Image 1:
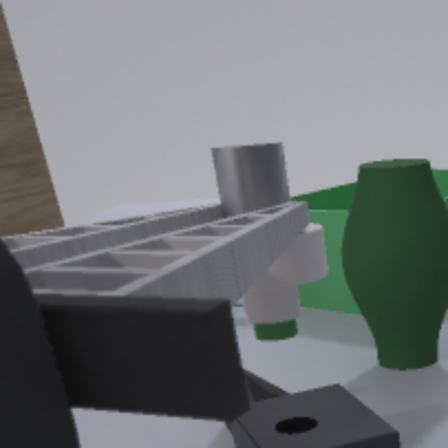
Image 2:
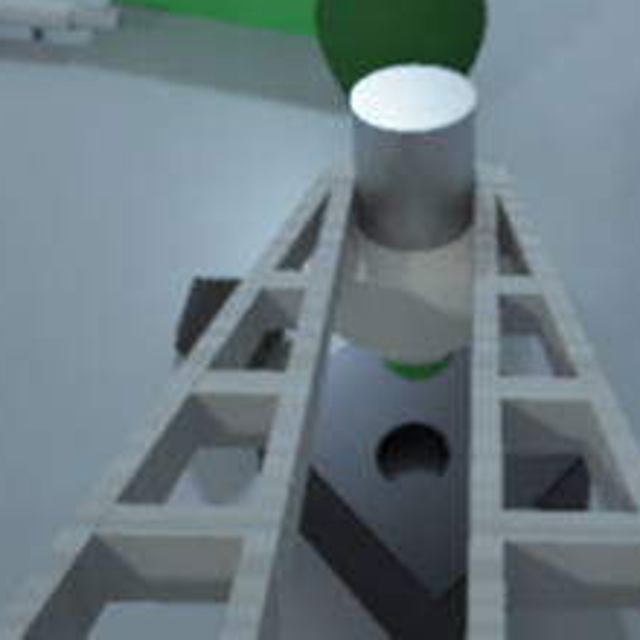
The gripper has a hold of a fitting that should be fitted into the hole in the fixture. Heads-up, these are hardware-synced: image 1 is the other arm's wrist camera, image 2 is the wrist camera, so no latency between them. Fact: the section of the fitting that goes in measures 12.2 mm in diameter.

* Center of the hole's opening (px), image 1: (296, 425)
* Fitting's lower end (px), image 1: (276, 335)
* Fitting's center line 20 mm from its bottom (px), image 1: (265, 262)
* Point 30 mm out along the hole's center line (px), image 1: (280, 329)
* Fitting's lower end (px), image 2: (417, 352)
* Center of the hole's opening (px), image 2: (413, 454)
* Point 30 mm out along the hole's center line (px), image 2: (414, 329)
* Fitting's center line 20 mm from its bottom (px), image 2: (416, 254)
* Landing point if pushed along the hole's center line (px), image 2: (416, 475)
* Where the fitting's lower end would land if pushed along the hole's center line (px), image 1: (292, 431)

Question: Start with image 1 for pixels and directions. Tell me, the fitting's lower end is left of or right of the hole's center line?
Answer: Left

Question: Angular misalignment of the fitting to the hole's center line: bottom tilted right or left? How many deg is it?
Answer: 0°

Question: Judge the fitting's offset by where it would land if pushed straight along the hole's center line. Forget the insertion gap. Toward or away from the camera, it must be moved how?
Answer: Away from the camera

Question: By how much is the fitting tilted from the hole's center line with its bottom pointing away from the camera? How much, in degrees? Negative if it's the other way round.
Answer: -3

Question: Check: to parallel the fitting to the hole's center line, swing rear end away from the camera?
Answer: No

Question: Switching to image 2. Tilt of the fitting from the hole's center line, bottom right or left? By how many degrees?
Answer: 1° right

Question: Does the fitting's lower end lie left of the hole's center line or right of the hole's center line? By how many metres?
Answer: 0.0006 m right

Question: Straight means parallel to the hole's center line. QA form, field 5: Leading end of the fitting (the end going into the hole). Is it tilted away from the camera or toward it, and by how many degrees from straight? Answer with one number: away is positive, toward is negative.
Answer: -3°

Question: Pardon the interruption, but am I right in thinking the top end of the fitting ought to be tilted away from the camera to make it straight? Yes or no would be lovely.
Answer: No
